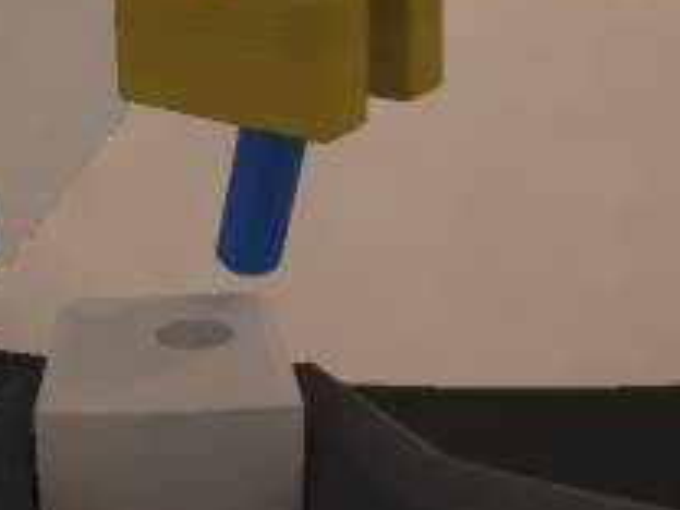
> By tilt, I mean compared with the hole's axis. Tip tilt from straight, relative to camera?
12.6° away from the camera.
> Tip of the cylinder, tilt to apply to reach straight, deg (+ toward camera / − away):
12.6°
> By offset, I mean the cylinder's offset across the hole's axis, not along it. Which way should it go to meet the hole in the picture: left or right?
Left
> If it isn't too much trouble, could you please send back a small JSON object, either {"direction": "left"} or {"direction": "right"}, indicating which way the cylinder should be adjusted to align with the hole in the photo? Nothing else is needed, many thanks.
{"direction": "left"}
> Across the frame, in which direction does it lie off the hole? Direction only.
right
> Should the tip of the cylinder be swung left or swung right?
It should be swung right.
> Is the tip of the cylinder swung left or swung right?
It's swung left.
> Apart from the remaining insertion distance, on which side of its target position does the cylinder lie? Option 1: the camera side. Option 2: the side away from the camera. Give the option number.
2
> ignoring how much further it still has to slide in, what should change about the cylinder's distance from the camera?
make it closer
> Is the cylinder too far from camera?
Yes
